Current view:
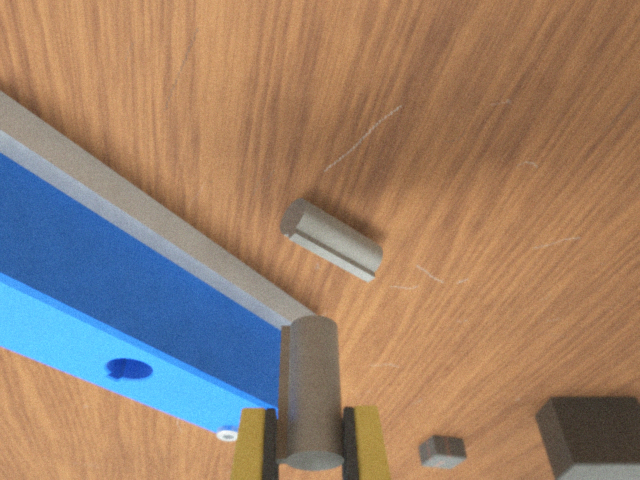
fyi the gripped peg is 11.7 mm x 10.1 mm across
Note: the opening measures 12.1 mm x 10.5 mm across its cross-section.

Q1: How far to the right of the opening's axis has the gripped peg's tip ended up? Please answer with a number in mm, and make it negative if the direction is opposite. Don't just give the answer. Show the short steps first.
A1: Tip at [313, 328], opening at [129, 370]
Gap along the axis ≈ 0.2 mm
Pushed straight in, it lands at [313, 328]
Its miss has a component of 176.3 px to the right
Scale that way ≈ 4.61 px/mm
Offset = 176.3 / 4.61 = 38.2 mm
Final answer: 38.2
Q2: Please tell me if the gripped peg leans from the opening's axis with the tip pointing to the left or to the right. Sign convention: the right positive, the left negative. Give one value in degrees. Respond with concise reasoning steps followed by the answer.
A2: Tip at [313, 328]
20 mm back along its center line: [314, 424]
If it were straight, that would be at [314, 424]
The difference has a component of 0.4 px to the left
At about 5.45 px/mm, that's 0.4 / 5.45 = 0.1 mm
Its rear end leans asin(0.1 / 20) = 0° that way
Final answer: 0
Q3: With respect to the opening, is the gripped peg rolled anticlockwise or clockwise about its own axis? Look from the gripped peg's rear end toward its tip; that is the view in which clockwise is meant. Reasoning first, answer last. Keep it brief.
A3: Across its tip, its midline runs from [285, 328] to [341, 328]
Matched to the opening, that would run from [292, 338] to [336, 319]
So it's rolled about 38° clockwise
Final answer: Clockwise
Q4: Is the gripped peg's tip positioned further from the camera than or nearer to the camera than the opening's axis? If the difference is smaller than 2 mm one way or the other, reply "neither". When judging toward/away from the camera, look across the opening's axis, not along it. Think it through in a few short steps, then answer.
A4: Tip at [313, 328], opening at [129, 370]
Gap along the axis ≈ 0.2 mm
Pushed straight in, it lands at [313, 328]
Its miss has a component of 59.7 px nearer to the camera
Scale that way ≈ 2.29 px/mm
Offset = 59.7 / 2.29 = 26.1 mm
Final answer: Nearer
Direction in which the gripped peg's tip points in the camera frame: [-0.01, -0.74, 0.67]
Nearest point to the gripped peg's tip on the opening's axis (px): [129, 370]
